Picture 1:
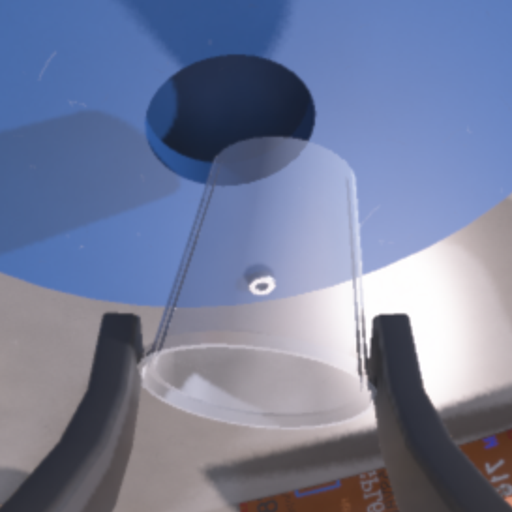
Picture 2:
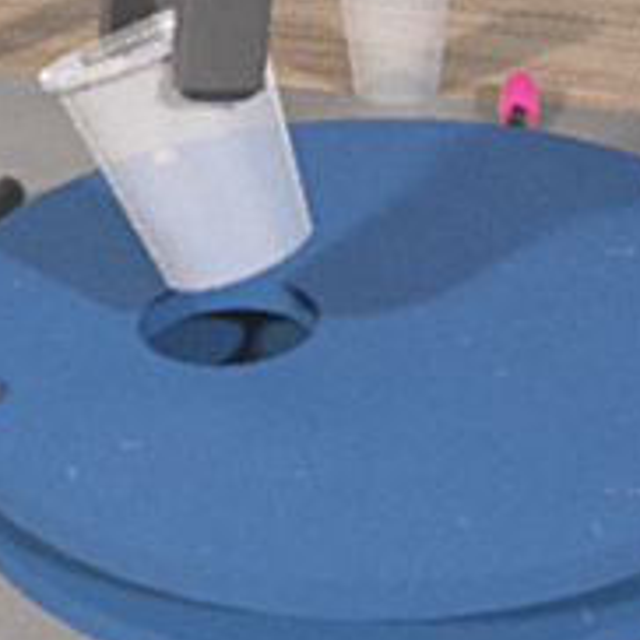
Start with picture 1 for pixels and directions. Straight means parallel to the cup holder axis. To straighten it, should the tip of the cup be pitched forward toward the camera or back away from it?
The tip should be pitched back away from the camera.
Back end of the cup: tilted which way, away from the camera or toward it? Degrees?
Away from the camera, 12°
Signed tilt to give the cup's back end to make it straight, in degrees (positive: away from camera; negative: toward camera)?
-12°
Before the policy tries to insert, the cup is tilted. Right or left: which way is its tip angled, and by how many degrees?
Right, 15 degrees
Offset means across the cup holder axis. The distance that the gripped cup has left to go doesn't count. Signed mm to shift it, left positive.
7.5 mm
